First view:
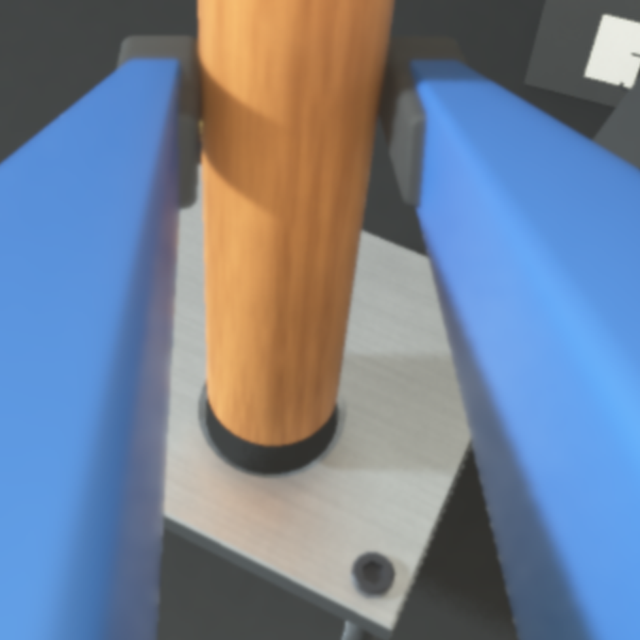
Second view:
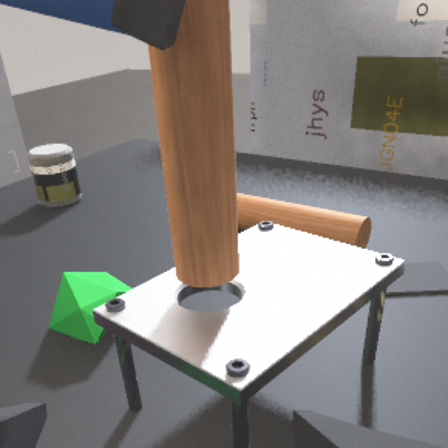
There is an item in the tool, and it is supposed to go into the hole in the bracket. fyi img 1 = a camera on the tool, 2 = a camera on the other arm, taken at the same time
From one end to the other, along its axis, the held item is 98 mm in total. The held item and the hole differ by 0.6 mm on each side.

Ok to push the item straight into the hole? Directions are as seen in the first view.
Yes. It's lined up and straight, so slide it straight in.
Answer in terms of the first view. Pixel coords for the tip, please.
[273, 384]
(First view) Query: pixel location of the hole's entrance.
[272, 408]
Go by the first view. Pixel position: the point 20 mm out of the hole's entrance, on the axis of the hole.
[275, 342]
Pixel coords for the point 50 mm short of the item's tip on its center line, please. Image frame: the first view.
[285, 185]
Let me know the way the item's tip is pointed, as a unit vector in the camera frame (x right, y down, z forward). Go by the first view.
[-0.04, 0.67, 0.74]
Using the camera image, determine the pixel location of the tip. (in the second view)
[207, 271]
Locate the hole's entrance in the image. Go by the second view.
[209, 292]
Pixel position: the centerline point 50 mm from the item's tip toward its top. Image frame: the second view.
[193, 100]
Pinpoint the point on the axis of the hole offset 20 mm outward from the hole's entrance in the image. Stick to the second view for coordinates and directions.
[205, 235]
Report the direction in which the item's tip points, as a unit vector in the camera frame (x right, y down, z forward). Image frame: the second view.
[0.07, 0.80, 0.60]
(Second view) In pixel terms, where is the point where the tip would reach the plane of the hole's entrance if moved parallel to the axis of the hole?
[209, 292]
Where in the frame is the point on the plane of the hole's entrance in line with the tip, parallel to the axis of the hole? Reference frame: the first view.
[272, 408]
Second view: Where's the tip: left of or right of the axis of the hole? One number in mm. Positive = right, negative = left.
-0.1
